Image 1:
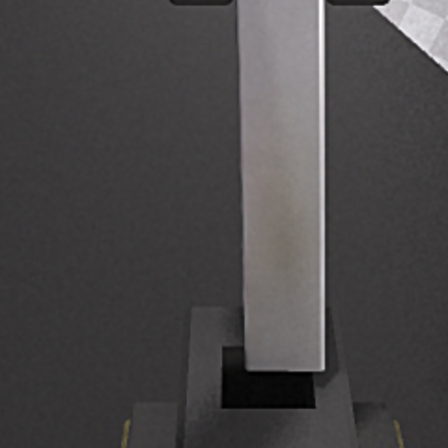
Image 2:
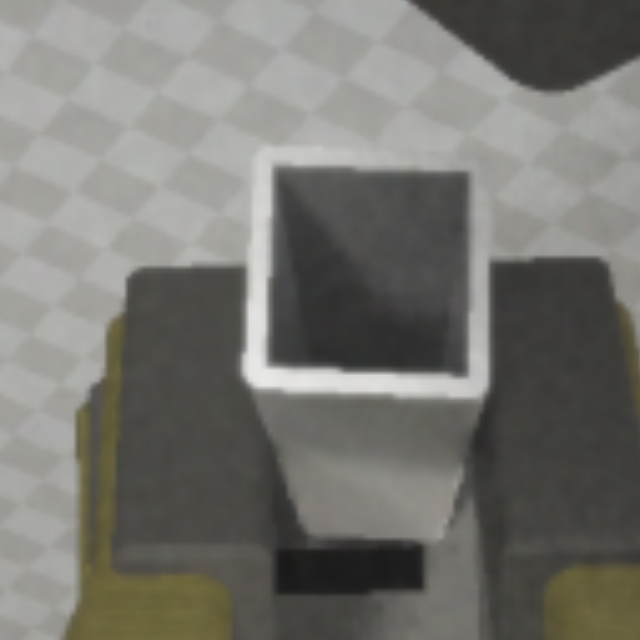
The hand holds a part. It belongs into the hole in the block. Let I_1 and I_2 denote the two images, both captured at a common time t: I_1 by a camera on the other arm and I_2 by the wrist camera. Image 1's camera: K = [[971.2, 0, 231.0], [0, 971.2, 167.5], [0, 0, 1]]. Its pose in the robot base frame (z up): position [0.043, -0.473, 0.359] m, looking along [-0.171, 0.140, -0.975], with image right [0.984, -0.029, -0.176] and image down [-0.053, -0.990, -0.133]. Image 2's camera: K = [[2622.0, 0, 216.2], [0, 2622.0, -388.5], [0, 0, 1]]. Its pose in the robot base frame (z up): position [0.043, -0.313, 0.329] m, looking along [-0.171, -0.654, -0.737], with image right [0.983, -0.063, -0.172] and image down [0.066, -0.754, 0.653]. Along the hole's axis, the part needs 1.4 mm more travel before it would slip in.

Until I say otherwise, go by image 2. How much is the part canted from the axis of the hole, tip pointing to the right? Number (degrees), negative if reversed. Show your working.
Tip at [374, 463]
50 mm back along its center line: [372, 369]
If it were straight, that would be at [408, 585]
The difference has a component of 32.6 px to the left
At about 19.2 px/mm, that's 32.6 / 19.2 = 1.7 mm
Its tail end leans asin(1.7 / 50) = 2° that way, so its tip points to the right
Answer: 2

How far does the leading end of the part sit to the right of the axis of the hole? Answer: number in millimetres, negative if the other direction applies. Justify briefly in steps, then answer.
Tip at [374, 463], hole at [340, 506]
Gap along the axis ≈ 1.4 mm
Pushed straight in, it lands at [374, 460]
Its miss has a component of 34.1 px to the right
Scale that way ≈ 14.17 px/mm
Offset = 34.1 / 14.17 = 2.4 mm
Answer: 2.4

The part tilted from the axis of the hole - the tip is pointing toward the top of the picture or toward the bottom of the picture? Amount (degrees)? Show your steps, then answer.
Tip at [374, 463]
50 mm back along its center line: [372, 369]
If it were straight, that would be at [408, 585]
The difference has a component of 213.1 px toward the top of the picture
At about 20.04 px/mm, that's 213.1 / 20.04 = 10.6 mm
Its tail end leans asin(10.6 / 50) = 12° that way, so its tip points toward the bottom of the picture
Answer: 12° down

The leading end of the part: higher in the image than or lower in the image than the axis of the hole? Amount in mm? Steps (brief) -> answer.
Tip at [374, 463], hole at [340, 506]
Gap along the axis ≈ 1.4 mm
Pushed straight in, it lands at [374, 460]
Its miss has a component of 46.2 px toward the top of the picture
Scale that way ≈ 14.8 px/mm
Offset = 46.2 / 14.8 = 3.1 mm
Answer: 3.1 mm higher

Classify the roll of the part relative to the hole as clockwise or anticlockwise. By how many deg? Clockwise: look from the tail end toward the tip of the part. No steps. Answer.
4° clockwise

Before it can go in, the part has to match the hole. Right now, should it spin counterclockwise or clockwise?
counterclockwise

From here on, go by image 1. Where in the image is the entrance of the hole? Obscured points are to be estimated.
[267, 375]

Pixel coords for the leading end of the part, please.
[285, 351]

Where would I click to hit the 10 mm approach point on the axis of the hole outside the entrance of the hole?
[268, 314]

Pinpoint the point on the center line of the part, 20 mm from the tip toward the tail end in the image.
[283, 207]

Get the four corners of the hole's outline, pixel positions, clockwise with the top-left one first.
[221, 345], [309, 345], [316, 408], [221, 408]

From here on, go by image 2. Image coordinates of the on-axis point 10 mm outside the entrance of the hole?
[343, 527]

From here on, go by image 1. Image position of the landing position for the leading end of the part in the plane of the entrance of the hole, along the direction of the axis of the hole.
[285, 359]
